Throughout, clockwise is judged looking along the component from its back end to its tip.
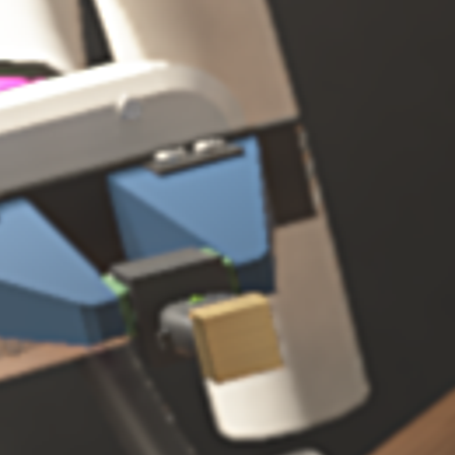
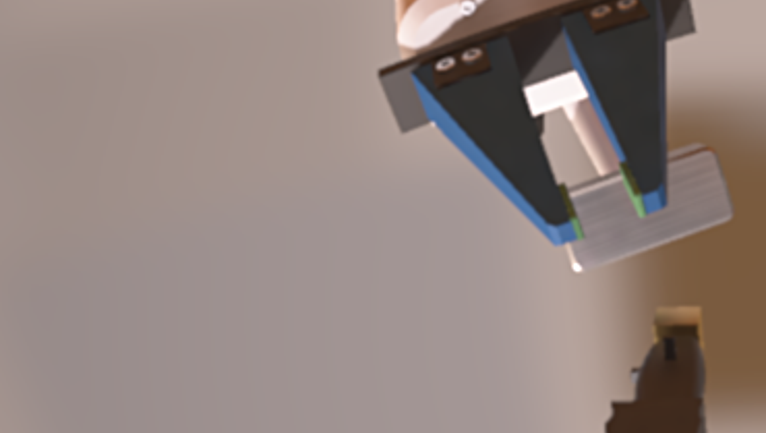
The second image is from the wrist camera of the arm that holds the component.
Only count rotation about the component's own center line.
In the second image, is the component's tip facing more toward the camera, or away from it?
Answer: away

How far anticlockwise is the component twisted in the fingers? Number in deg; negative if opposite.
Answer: +1
